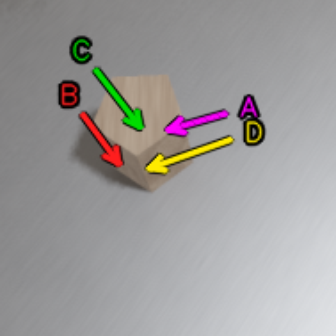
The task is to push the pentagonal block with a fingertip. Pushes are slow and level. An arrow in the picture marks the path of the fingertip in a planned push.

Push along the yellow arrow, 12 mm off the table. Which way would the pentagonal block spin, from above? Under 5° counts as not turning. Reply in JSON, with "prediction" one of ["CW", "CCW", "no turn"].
{"prediction": "CW"}
